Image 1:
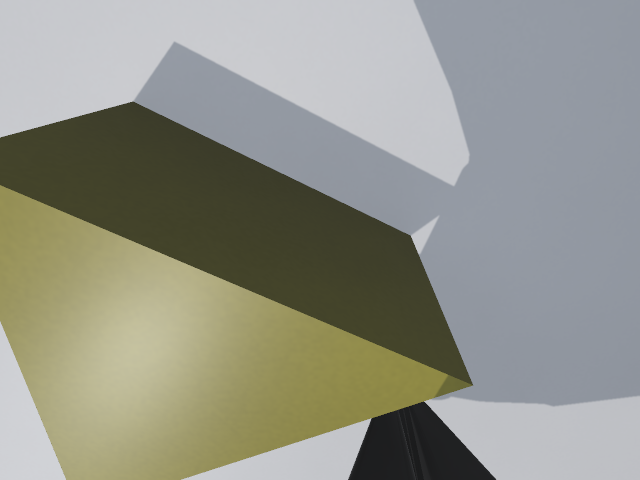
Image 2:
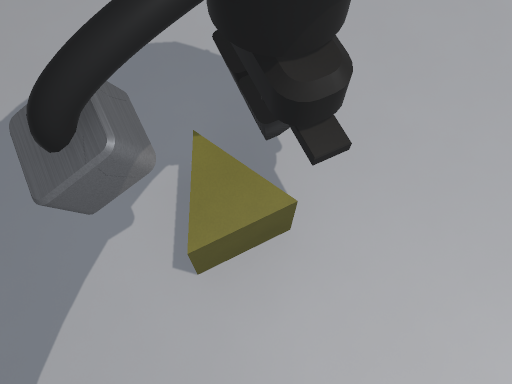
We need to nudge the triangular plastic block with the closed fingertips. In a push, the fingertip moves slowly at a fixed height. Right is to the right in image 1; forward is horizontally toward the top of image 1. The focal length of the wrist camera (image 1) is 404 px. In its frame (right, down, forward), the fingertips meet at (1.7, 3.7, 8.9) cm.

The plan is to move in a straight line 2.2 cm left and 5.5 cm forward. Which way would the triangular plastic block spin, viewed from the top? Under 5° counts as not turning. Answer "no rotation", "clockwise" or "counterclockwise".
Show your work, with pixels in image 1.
The push goes from (399, 410) to (292, 161).
In image 1, it goes mostly up.
The center of mass is at (215, 286). Projected to the push's height, it's at (232, 252).
The push's line passes right of the center of mass.
Pushing up, right of the center of mass, turns it counterclockwise.
Answer: counterclockwise
